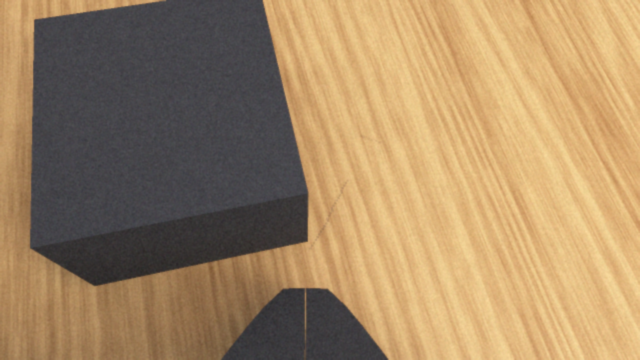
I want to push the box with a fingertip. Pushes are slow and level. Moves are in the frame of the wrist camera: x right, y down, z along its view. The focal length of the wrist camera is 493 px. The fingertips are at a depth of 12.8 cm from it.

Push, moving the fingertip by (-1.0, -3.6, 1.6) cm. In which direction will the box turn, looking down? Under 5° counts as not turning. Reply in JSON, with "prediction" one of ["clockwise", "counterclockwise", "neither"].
{"prediction": "counterclockwise"}
